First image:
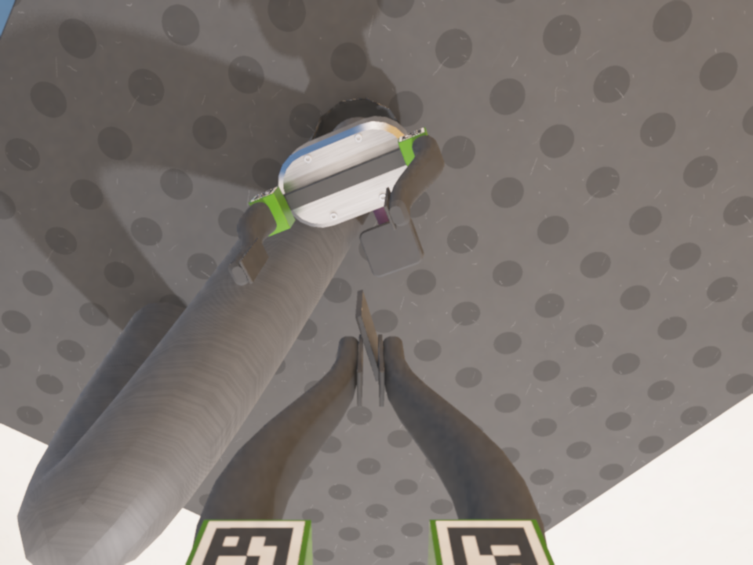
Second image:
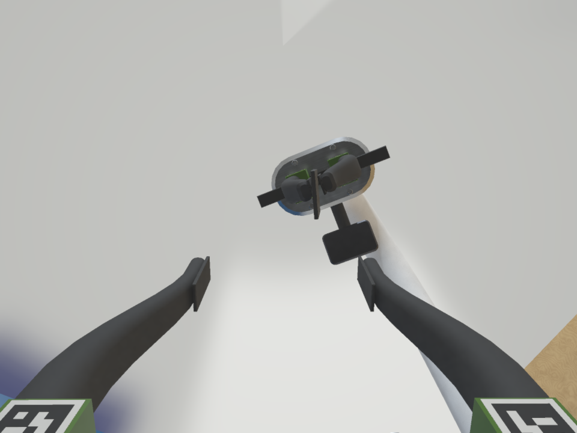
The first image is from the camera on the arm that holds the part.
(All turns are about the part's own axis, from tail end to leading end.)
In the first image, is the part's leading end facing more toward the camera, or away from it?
away
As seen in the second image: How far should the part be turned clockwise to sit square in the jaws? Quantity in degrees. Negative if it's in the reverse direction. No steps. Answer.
-16.7
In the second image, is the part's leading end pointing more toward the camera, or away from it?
toward
